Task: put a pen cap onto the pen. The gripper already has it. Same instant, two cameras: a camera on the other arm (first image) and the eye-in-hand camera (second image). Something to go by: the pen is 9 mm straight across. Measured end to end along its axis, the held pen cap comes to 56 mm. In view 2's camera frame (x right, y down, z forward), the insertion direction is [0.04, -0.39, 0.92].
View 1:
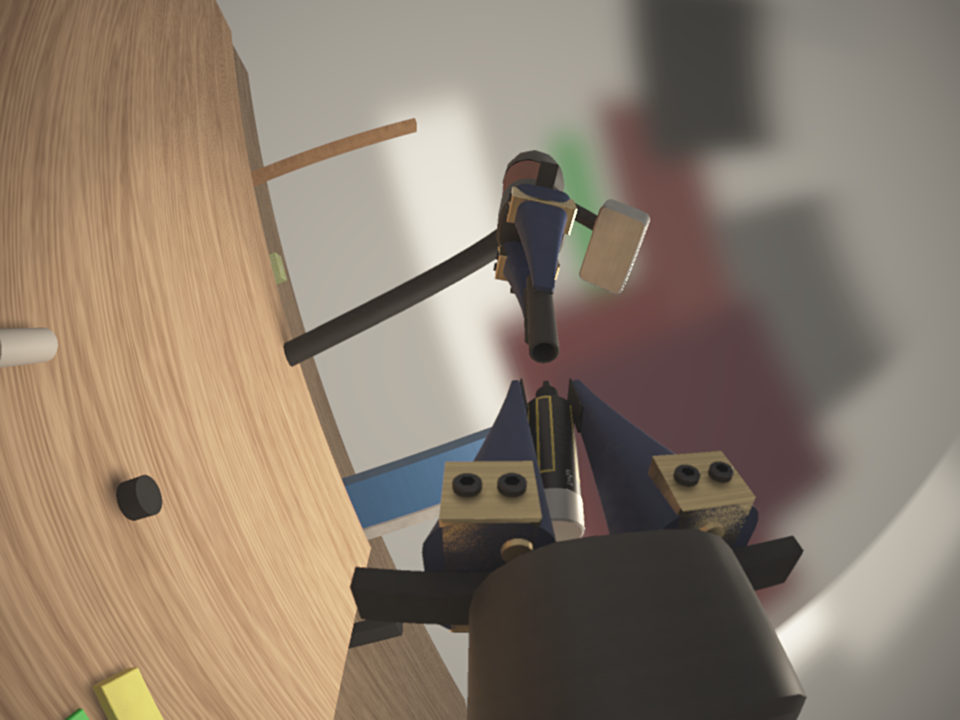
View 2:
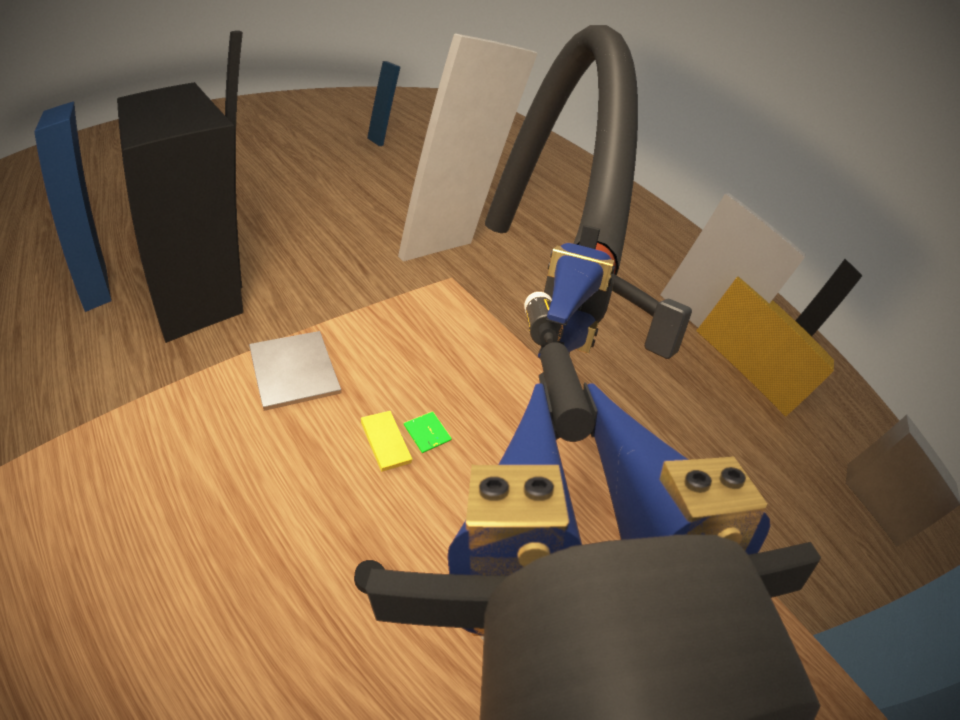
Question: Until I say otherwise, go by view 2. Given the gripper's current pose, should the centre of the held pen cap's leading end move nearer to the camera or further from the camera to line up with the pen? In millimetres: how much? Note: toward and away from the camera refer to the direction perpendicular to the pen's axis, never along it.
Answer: 0.0 mm
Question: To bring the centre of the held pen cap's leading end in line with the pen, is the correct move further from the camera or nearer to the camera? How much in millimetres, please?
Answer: 0.0 mm
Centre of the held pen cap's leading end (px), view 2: (554, 355)
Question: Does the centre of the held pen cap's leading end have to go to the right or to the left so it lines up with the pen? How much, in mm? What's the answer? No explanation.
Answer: 0.0 mm
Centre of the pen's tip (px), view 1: (546, 383)
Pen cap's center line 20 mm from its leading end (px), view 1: (541, 323)
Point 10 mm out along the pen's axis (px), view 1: (545, 365)
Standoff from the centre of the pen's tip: 17.9 mm
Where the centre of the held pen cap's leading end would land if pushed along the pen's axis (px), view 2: (549, 341)
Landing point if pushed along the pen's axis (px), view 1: (546, 383)
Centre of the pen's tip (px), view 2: (549, 341)
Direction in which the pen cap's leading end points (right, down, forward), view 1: [-0.07, 0.64, -0.76]
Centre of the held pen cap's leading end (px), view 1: (544, 352)
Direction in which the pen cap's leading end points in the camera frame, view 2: [0.04, -0.39, 0.92]
